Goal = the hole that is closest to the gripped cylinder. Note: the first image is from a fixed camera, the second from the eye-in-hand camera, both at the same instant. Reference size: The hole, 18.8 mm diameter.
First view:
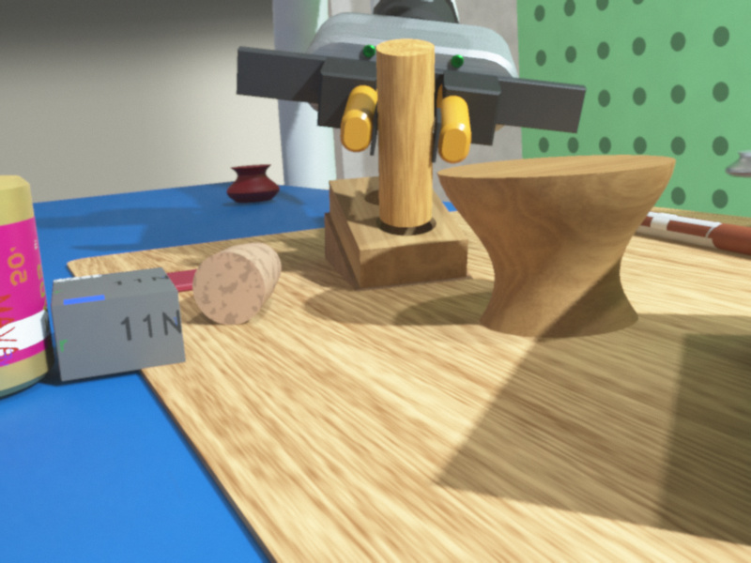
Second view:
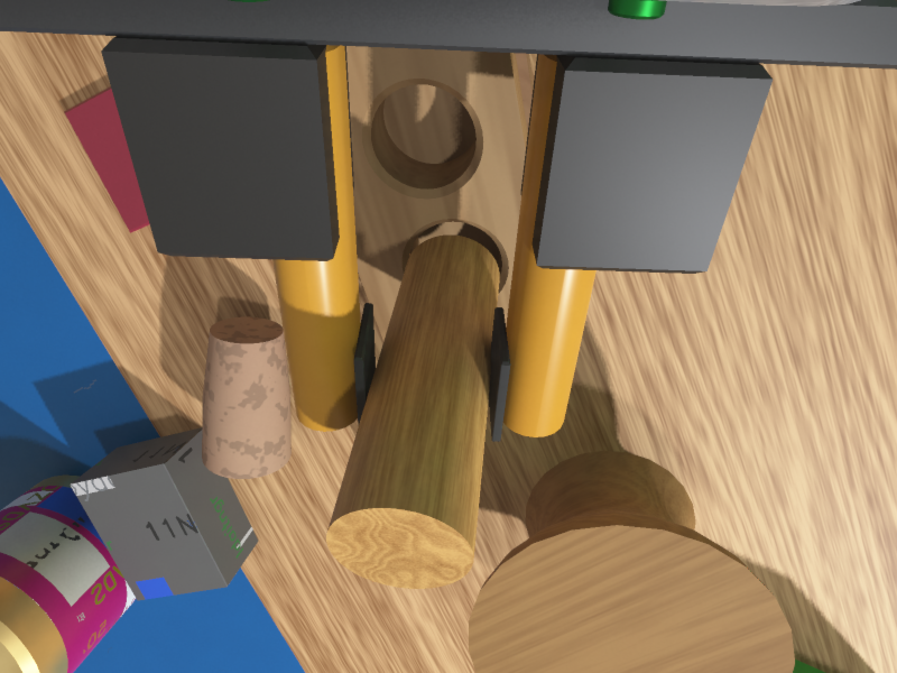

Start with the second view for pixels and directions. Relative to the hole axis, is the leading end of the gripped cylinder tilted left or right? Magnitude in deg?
0°
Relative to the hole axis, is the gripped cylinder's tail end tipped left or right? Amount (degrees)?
0°
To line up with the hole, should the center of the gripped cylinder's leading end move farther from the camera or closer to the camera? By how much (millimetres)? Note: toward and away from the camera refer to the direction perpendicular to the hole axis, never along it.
closer, 0.1 mm
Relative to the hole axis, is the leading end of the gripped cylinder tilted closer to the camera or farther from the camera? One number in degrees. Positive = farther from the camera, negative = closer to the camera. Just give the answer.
-3
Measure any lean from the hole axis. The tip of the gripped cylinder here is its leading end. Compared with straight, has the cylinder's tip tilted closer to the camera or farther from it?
Closer to the camera.
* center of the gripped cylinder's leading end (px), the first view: (405, 215)
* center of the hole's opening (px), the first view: (405, 222)
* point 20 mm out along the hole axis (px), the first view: (406, 169)
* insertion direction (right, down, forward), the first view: [0.01, 0.88, 0.48]
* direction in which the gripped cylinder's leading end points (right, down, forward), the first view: [0.02, 0.86, 0.52]
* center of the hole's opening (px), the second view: (454, 267)
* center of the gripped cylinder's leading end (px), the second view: (452, 275)
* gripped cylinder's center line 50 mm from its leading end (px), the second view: (411, 487)
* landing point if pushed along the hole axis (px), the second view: (454, 267)
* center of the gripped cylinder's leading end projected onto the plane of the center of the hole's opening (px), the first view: (405, 222)
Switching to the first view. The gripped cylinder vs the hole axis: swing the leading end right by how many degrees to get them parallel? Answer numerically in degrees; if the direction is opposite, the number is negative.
-1
